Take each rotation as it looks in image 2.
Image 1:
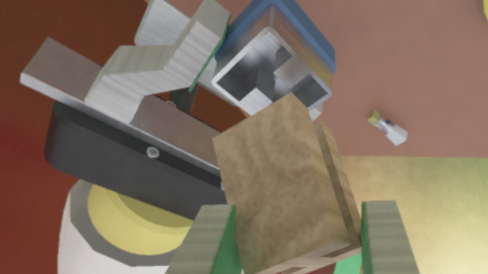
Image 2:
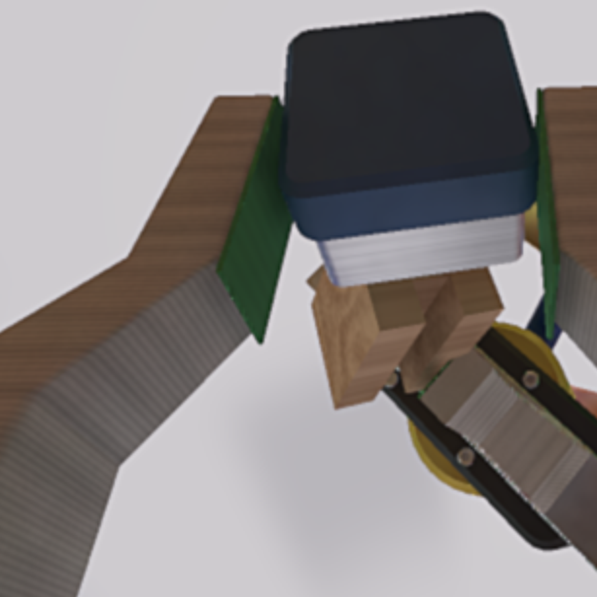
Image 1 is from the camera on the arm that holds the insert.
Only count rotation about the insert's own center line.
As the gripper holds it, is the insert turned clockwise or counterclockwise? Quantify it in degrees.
Clockwise, 22 degrees
